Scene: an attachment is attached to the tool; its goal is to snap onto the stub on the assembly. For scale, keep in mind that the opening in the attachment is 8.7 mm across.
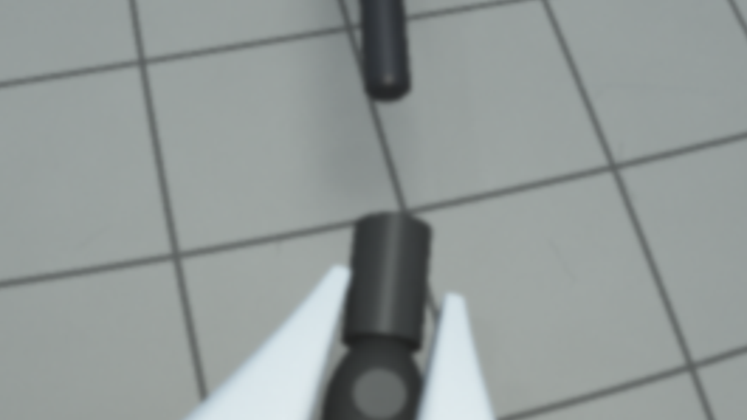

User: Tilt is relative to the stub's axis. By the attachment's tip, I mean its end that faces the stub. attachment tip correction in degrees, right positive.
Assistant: -9
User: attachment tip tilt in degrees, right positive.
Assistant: 9
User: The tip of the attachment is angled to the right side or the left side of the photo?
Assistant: It is angled to the right side.
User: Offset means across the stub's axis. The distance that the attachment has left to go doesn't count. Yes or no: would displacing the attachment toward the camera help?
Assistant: Yes
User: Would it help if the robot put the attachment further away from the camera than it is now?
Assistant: No
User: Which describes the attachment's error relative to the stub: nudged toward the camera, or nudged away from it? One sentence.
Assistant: It's nudged away from the camera.
